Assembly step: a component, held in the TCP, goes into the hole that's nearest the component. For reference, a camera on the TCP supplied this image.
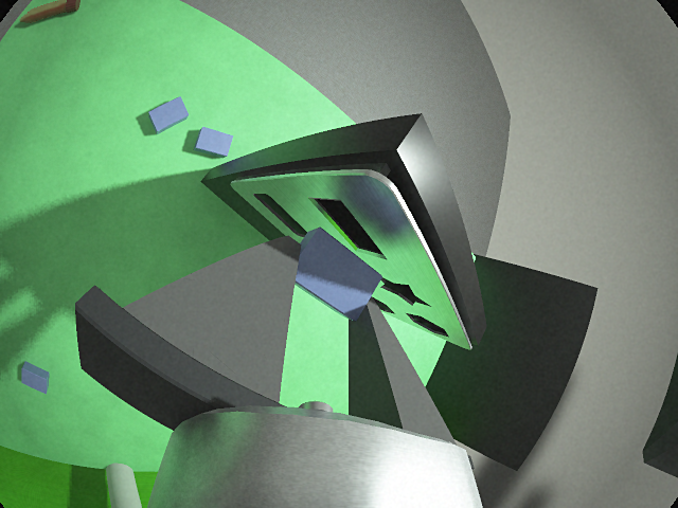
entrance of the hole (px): (349, 229)
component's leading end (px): (345, 252)
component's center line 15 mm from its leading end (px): (327, 280)
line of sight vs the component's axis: 75°
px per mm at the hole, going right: 2.3
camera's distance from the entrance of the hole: 11.4 cm
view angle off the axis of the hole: 70°
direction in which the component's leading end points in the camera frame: [0.53, -0.82, 0.22]
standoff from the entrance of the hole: 8.6 mm
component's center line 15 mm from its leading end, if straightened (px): (327, 280)
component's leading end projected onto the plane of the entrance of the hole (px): (355, 237)
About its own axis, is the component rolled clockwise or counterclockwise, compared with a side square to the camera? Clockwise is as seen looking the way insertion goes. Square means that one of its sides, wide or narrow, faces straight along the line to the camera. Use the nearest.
clockwise
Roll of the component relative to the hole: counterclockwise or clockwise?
counterclockwise
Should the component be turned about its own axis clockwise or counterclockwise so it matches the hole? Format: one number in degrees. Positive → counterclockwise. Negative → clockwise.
-24
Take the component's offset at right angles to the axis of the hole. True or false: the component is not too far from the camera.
False
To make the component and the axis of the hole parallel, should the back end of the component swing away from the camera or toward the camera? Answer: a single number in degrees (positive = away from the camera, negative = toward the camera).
0
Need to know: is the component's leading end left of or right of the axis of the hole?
right
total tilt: 0°
